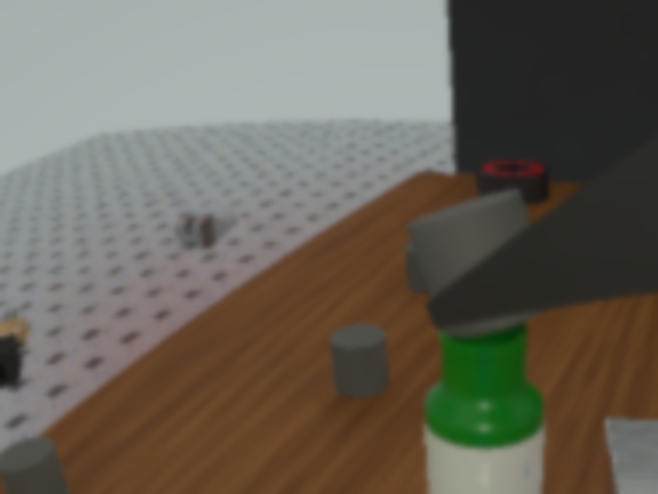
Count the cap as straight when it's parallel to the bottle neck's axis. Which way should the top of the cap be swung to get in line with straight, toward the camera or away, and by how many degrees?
Toward the camera, 11°
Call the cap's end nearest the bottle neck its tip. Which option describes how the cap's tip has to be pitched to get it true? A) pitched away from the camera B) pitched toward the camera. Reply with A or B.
A
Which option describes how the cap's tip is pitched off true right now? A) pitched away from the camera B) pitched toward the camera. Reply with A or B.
B
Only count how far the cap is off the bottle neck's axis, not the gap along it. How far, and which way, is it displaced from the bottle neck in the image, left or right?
3 mm right
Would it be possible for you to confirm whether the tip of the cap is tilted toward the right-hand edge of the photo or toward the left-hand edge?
It is tilted toward the right-hand edge.
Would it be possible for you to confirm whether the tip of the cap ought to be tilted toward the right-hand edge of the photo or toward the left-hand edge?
It ought to be tilted toward the left-hand edge.
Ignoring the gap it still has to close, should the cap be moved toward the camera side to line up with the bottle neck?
No
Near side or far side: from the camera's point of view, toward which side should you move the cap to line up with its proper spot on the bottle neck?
Far side
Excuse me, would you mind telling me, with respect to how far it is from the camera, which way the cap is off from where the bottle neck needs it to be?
Too near the camera
